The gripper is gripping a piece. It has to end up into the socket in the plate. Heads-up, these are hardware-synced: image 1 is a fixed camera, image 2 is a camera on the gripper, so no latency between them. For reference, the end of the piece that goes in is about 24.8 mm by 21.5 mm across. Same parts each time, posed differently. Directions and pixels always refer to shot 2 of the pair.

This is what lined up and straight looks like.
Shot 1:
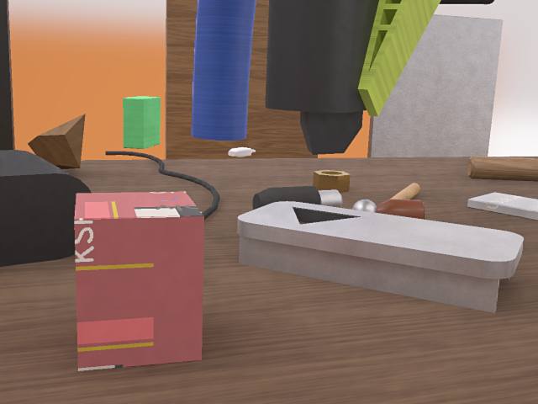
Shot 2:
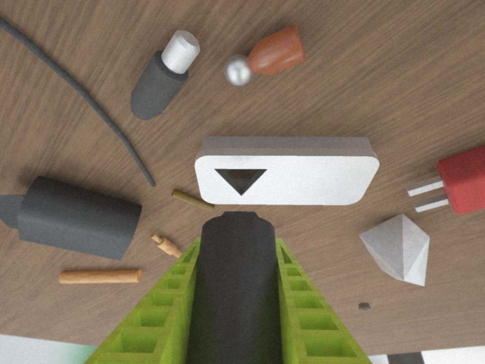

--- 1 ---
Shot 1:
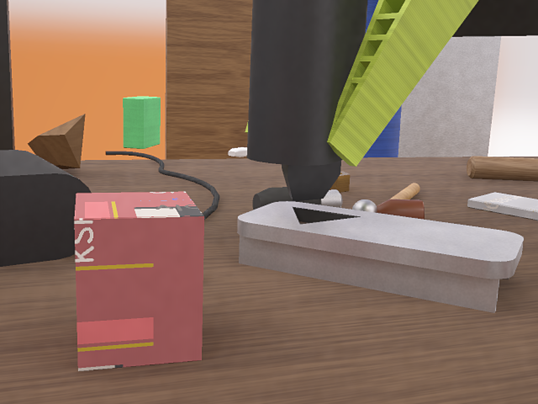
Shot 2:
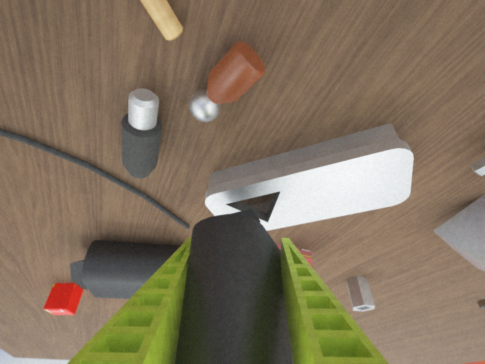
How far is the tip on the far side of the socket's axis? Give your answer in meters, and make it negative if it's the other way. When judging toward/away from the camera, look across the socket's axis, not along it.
+0.0003
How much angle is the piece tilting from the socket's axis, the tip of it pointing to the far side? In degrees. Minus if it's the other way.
+0.4
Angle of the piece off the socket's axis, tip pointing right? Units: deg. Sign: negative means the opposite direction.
+0.1
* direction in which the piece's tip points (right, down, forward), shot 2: [0.00, -0.77, 0.64]
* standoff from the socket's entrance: 0.0052 m

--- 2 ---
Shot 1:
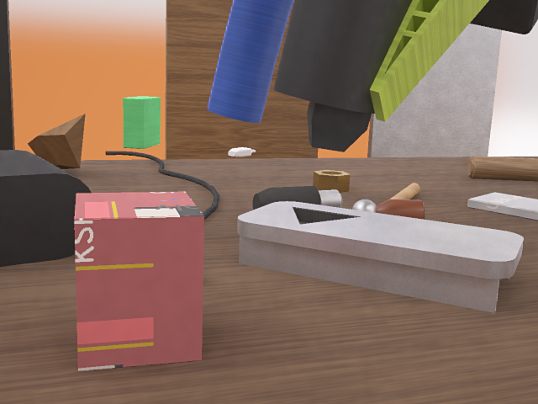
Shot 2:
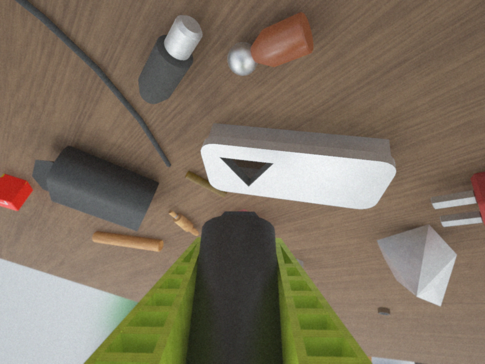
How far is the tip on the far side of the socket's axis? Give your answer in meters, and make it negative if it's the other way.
+0.0030
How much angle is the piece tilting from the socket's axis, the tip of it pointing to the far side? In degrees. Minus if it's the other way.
+5.7
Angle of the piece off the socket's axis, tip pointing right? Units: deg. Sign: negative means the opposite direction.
-9.7
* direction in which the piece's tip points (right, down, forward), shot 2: [0.02, -0.78, 0.62]
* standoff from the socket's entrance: 0.0262 m
